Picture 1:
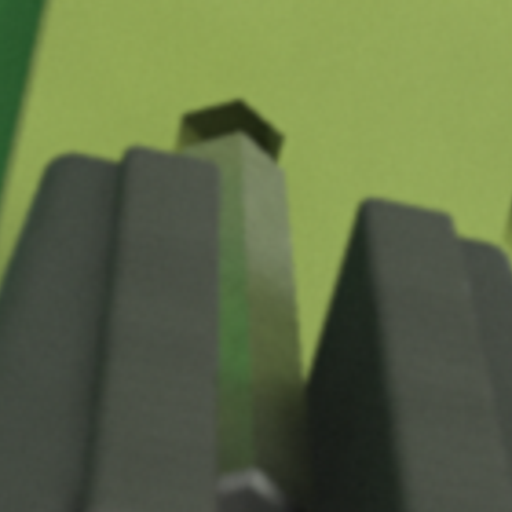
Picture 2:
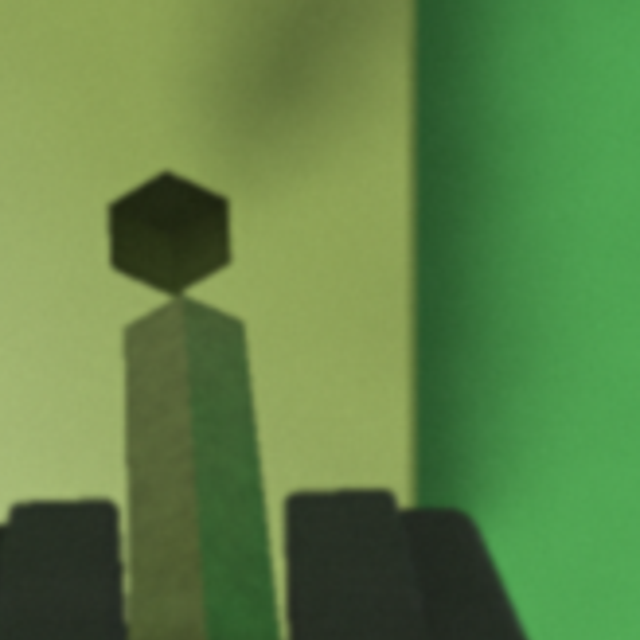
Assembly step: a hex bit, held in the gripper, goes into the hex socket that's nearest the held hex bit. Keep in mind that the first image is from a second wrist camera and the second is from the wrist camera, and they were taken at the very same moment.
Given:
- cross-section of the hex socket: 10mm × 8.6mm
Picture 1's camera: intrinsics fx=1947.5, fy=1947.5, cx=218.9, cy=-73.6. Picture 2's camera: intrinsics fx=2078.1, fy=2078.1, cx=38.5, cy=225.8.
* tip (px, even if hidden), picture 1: (226, 184)
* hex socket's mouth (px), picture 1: (226, 152)
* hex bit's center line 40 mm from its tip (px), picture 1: (231, 459)
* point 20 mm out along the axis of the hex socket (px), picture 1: (226, 272)
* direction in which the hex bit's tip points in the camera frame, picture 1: [0.00, -0.26, 0.97]
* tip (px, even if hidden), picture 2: (184, 349)
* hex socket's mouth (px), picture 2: (169, 234)
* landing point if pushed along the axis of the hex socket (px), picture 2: (181, 271)
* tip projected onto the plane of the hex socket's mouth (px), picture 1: (227, 118)
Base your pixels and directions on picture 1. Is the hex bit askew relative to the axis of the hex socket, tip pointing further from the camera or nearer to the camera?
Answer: further
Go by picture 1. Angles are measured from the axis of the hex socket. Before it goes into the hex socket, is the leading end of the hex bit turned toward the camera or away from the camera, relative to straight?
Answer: away
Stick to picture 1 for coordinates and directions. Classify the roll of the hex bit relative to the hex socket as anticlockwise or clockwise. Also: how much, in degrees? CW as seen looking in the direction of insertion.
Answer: 0°
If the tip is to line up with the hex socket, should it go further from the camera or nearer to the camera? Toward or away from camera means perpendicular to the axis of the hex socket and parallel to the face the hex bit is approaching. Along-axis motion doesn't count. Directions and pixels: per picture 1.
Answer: further
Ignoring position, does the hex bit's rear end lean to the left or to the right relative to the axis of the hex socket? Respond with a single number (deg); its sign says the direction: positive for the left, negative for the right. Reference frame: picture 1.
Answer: 0
